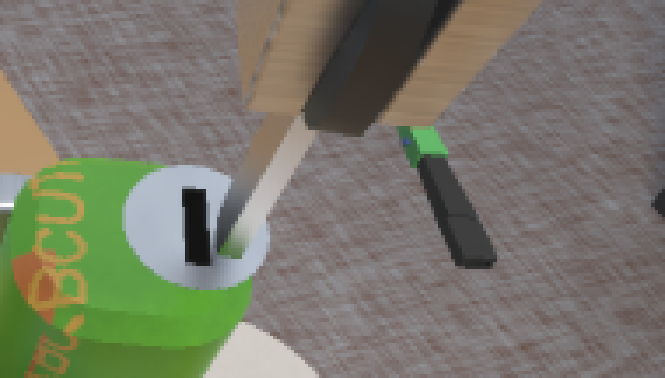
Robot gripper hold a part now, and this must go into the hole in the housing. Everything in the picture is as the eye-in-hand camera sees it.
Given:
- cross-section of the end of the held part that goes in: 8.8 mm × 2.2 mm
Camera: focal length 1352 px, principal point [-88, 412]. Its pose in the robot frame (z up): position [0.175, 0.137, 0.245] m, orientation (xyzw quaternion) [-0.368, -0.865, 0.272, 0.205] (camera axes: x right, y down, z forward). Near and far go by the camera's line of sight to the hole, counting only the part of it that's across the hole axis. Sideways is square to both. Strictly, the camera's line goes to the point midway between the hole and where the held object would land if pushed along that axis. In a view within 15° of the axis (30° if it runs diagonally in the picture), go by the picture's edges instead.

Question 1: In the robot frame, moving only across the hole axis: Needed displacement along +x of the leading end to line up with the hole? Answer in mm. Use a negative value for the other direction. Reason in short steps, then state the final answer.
Move right ≈ -2.8 mm, along [-0.24, 0.97, -0.06]
Move farther from the camera ≈ 0.0 mm, along [-0.95, -0.22, 0.23]
x: -2.8 × -0.24 + 0.0 × -0.95 = 0.7 mm
=> +0.7

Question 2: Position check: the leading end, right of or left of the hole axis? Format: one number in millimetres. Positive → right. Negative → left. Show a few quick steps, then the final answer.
Leading end at [227, 229], hole at [196, 226]
Gap along the axis ≈ 1.9 mm
Pushed straight in, it lands at [221, 239]
Its miss has a component of 28.3 px right
Scale that way ≈ 10.14 px/mm
Offset = 28.3 / 10.14 = 2.8 mm
=> +2.8

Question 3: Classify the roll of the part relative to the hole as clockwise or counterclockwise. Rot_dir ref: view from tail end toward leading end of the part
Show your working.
Across its leading end, its midline runs from [216, 227] to [238, 231]
Matched to the hole, that would run from [216, 228] to [238, 229]
So it's rolled about 9° clockwise
=> clockwise

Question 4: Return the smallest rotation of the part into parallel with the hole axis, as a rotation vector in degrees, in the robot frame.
[2, -10, 1]

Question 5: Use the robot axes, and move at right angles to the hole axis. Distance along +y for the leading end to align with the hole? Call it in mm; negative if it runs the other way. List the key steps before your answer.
Move right ≈ -2.8 mm, along [-0.24, 0.97, -0.06]
Move farther from the camera ≈ 0.0 mm, along [-0.95, -0.22, 0.23]
y: -2.8 × 0.97 + 0.0 × -0.22 = -2.7 mm
=> -2.7

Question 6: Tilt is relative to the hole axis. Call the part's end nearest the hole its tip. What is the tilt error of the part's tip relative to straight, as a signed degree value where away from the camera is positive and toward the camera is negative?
+10°
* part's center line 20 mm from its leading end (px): [283, 129]
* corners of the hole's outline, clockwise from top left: [181, 186], [206, 189], [211, 266], [185, 264]
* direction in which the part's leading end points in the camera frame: [-0.01, 0.29, 0.96]
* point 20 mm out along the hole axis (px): [263, 98]
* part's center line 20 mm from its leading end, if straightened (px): [301, 99]
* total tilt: 10 degrees
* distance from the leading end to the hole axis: 2.8 mm
